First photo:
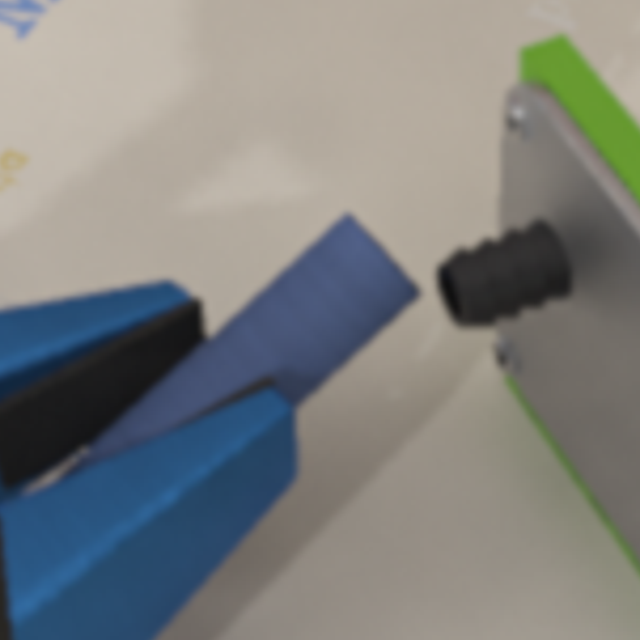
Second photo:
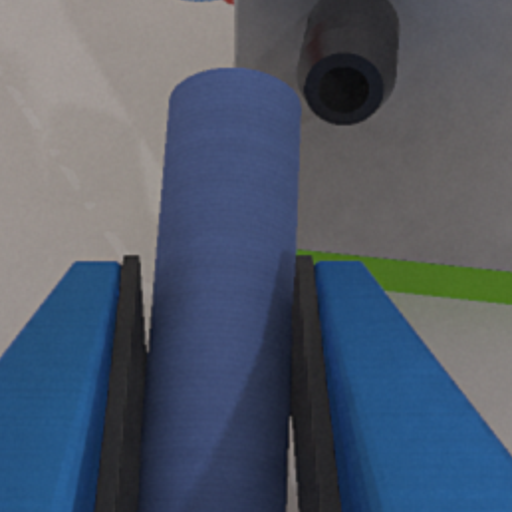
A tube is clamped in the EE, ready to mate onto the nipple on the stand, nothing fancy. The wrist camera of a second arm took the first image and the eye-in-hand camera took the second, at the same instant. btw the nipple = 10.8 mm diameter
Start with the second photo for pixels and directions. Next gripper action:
Tilt the tube's back end 9 deg left and 27 deg toward the camera, pivoting on its leading end. Move the tube 11 mm right and 3 mm toward the camera. Then guide it straight on.
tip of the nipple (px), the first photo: [451, 297]
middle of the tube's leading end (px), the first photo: [385, 252]
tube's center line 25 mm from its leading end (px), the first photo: [237, 388]
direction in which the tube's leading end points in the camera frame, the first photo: [0.74, -0.67, -0.05]
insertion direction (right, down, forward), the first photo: [0.88, -0.36, 0.31]
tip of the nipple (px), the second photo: [343, 90]
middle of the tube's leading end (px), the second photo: [235, 105]
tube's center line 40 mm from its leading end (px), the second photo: [212, 485]
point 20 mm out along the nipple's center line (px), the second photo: [327, 198]
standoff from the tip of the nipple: 3 mm
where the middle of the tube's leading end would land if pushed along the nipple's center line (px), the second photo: [239, 89]
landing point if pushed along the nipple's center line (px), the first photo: [409, 243]

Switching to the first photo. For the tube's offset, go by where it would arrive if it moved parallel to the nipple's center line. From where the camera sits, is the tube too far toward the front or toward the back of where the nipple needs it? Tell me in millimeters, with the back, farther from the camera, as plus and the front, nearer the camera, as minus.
+8 mm

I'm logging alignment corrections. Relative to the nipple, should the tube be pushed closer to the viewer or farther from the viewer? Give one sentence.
It should be pushed closer to the viewer.
